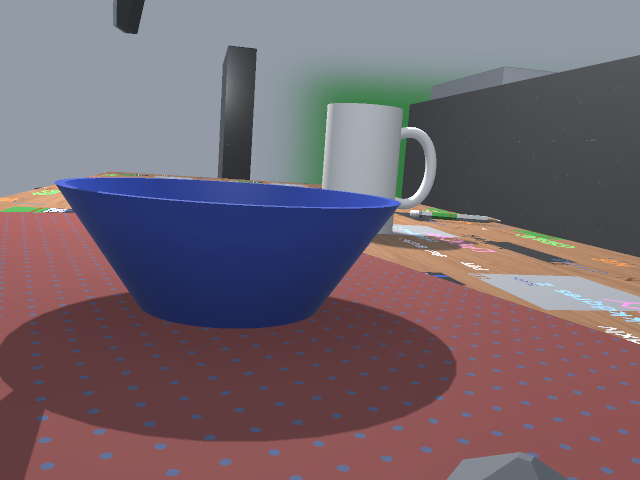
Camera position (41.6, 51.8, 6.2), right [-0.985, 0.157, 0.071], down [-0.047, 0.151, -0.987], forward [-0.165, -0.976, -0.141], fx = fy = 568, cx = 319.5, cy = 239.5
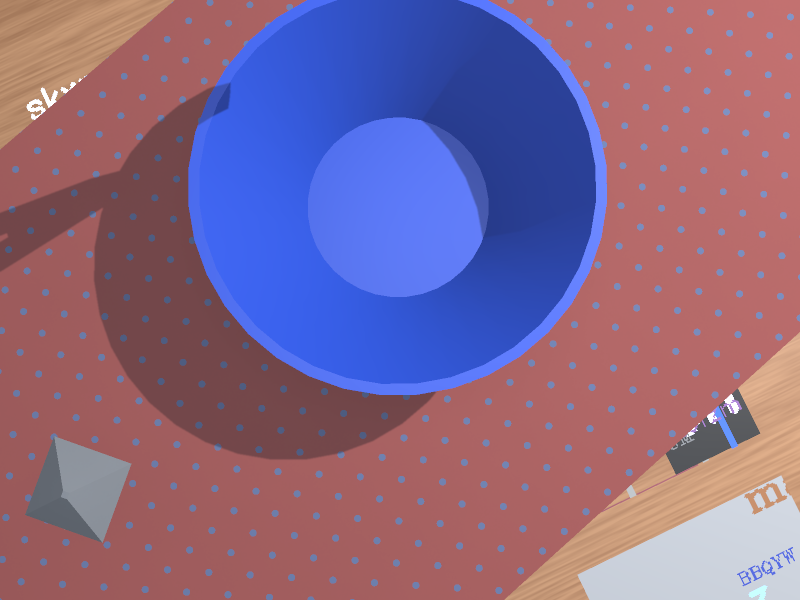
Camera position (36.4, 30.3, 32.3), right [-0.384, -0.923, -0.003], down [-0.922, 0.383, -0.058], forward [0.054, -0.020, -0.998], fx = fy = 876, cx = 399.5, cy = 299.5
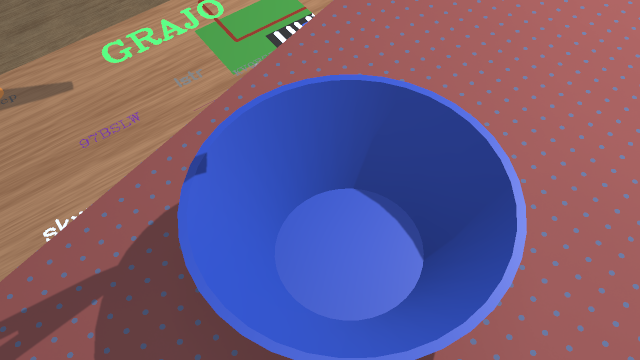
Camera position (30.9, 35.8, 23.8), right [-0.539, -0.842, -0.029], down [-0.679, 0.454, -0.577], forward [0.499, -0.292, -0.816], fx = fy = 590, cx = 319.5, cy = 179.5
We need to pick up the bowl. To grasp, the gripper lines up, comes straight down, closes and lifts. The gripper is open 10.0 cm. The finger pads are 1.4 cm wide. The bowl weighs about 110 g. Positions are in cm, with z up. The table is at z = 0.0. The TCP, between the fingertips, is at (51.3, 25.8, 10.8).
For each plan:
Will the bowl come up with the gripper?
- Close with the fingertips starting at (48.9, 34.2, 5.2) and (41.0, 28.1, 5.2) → No.
